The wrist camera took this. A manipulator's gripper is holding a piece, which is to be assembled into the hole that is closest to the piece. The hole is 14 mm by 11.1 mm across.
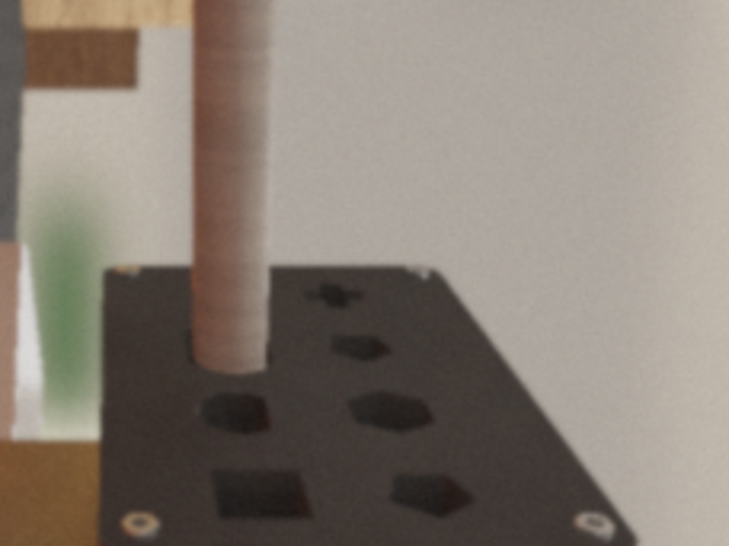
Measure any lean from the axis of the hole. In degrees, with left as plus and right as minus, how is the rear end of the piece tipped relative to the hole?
+2°

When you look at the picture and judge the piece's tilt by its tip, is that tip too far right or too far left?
The tip is too far right.

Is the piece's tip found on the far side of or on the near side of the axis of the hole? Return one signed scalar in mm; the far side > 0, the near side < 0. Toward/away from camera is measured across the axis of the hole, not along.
-2

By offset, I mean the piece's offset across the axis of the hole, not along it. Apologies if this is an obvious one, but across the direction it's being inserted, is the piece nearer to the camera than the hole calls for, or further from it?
nearer

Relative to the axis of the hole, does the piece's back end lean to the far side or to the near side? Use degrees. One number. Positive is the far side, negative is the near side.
-2

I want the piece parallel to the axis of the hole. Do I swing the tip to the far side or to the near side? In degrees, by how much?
2 degrees to the near side
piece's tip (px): [236, 352]
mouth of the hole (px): [241, 411]
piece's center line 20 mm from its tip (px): [238, 228]
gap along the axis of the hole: 11 mm
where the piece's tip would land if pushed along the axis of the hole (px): [232, 417]
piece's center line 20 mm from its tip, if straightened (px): [243, 227]
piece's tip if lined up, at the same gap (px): [246, 346]
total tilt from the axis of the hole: 3 degrees
